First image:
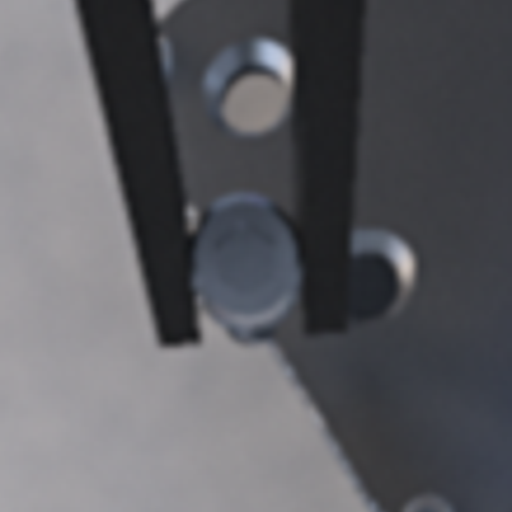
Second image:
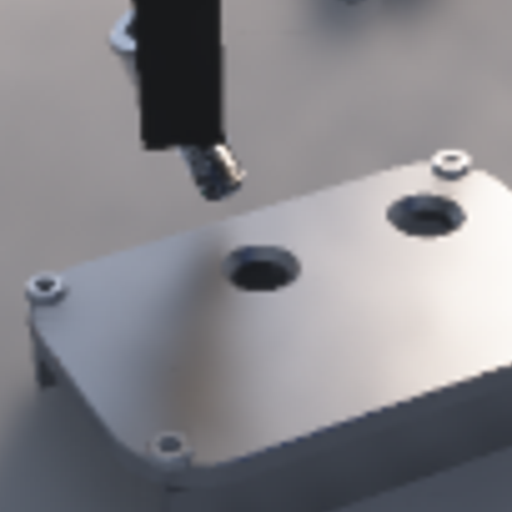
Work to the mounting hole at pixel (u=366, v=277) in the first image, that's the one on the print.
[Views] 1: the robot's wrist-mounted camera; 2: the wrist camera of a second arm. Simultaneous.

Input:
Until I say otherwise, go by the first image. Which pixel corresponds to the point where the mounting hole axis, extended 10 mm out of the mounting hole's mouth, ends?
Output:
(358, 234)

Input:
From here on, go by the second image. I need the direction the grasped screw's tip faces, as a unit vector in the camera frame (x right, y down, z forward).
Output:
[0.38, 0.58, 0.72]

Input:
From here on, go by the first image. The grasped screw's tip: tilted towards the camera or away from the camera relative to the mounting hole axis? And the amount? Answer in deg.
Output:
21° away

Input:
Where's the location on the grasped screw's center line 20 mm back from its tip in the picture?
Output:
(248, 284)

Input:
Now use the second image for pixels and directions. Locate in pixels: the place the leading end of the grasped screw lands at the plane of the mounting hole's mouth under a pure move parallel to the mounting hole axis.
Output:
(222, 215)

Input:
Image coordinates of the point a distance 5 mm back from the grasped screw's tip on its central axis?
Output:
(211, 163)

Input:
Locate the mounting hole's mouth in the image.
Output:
(260, 267)

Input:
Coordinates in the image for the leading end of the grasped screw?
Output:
(222, 184)

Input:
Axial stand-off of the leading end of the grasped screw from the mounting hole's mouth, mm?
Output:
6.0 mm

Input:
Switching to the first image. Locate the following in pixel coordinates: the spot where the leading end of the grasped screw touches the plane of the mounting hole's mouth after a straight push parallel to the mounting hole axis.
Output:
(259, 337)

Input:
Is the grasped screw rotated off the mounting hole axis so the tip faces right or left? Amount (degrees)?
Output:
4° left

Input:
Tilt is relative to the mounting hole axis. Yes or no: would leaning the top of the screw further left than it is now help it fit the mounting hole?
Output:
yes

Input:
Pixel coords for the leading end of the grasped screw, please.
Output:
(250, 313)

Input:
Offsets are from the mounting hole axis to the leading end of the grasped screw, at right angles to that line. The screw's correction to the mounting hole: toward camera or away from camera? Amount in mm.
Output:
Away from camera, 2.7 mm.

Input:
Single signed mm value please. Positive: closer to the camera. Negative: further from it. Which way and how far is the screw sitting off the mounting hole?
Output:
2.7
